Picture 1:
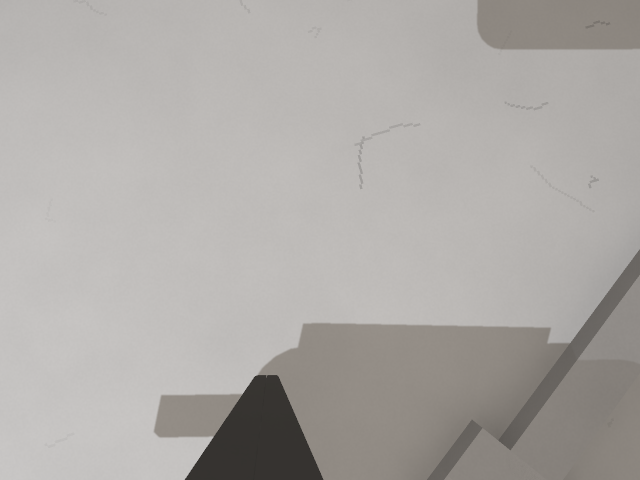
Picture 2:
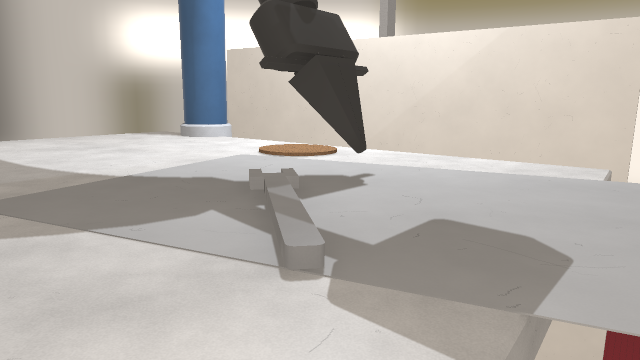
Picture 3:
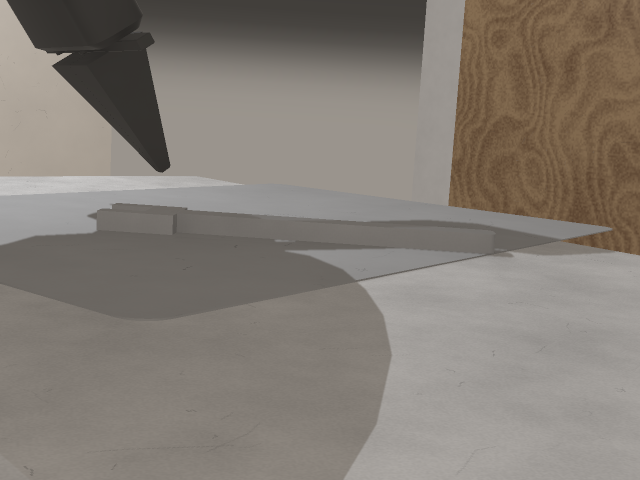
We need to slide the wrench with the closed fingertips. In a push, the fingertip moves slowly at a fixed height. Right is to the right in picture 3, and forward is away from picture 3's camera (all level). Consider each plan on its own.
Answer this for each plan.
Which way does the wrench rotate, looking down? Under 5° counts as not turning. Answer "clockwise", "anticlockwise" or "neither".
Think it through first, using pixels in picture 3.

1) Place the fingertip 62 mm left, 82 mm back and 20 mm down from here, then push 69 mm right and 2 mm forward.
Center of mass: (280, 227)
Path: (10, 212) to (149, 220)
The line of the push goes through the center of mass.
That leaves almost no lever to turn it.
Answer: neither

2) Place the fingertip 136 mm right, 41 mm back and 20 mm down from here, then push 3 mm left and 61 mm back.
Center of mass: (280, 227)
Path: (397, 227) to (401, 243)
Looking along the push, its line passes 61 mm left of the center of mass.
Pushing on the left turns it clockwise.
Answer: clockwise

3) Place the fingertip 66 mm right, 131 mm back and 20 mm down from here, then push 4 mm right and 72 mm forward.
Center of mass: (280, 227)
Path: (259, 243) to (275, 223)
Looking along the push, its line passes 5 mm left of the center of mass.
Pushing on the left turns it clockwise.
Answer: clockwise

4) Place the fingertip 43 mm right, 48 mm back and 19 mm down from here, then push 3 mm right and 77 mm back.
Center of mass: (280, 227)
Path: (227, 216) to (216, 237)
Looking along the push, its line passes 29 mm right of the center of mass.
Pushing on the right turns it counterclockwise.
Answer: anticlockwise

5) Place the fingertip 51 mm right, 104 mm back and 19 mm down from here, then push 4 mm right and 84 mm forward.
Center of mass: (280, 227)
Path: (232, 231) to (254, 211)
Looking along the push, its line passes 21 mm left of the center of mass.
Pushing on the left turns it clockwise.
Answer: clockwise
